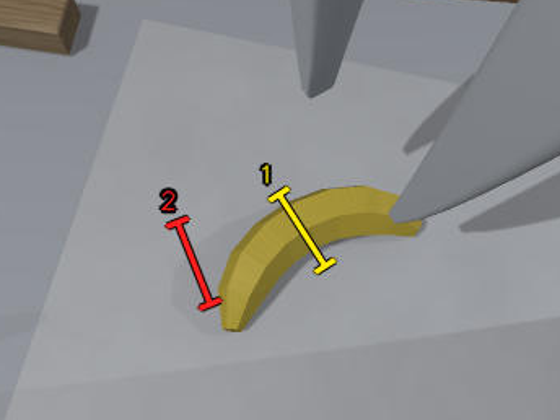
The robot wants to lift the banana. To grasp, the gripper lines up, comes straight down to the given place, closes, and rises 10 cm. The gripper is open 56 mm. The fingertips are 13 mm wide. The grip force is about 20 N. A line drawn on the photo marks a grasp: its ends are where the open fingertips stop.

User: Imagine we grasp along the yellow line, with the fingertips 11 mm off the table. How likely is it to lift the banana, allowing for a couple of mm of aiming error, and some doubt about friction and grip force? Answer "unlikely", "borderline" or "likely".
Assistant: likely
